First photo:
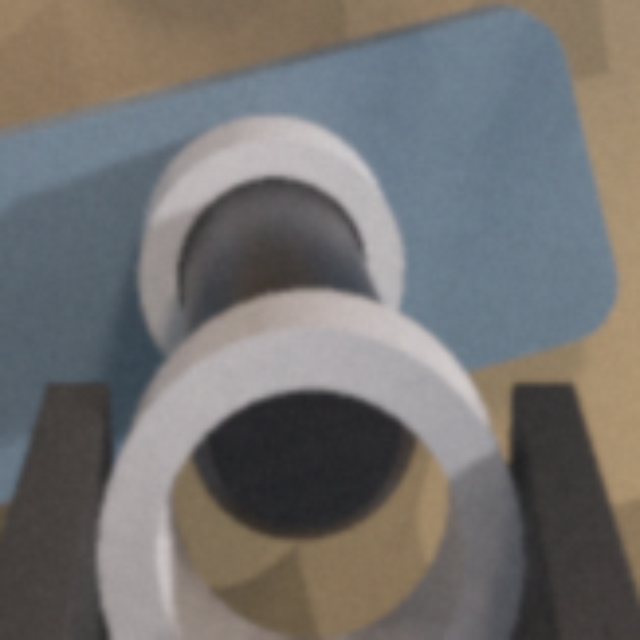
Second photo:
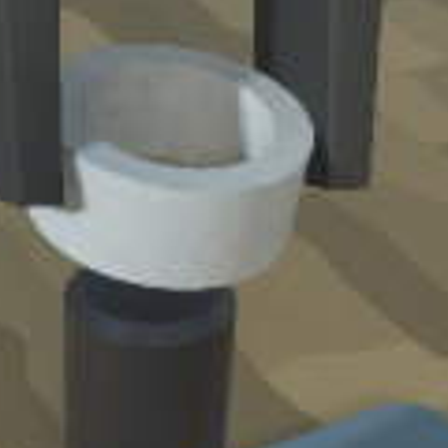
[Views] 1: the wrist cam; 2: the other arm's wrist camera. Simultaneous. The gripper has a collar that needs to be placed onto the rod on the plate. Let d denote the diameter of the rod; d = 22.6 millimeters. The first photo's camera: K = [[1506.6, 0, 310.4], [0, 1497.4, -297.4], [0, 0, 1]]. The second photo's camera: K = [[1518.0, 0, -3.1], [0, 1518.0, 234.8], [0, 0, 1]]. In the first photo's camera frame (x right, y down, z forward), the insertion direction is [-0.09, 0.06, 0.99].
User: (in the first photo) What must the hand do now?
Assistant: Tilt the collar's rear end 4 degrees right and 7 degrees to the far side, pivoting on its leading end. Shift the collar 0.6 mm right. Then guide it straight on.
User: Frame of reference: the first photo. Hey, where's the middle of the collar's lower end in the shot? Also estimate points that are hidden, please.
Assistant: [311, 488]
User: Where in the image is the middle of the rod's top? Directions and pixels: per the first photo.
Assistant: [305, 429]
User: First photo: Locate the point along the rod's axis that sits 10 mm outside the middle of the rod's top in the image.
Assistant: [315, 476]
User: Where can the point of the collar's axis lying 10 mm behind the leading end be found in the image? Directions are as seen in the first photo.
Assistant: [311, 531]
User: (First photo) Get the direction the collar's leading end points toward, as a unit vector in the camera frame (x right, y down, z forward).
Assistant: [0.00, 0.17, 0.99]
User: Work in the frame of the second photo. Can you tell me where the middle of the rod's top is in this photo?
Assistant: [151, 283]
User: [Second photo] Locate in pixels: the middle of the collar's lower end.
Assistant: [156, 208]
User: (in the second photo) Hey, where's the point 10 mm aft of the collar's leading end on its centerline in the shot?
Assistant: [170, 141]
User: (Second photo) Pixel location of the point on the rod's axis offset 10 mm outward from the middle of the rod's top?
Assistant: [154, 217]
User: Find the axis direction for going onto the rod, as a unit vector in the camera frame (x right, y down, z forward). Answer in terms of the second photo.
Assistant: [0.01, 0.85, 0.52]
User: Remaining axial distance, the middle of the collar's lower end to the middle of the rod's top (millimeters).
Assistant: 10.9 mm
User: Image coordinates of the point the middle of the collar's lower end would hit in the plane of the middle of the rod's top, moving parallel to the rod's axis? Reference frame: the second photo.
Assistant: [153, 279]
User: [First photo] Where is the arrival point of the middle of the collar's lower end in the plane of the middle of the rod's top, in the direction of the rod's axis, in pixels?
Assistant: [300, 436]
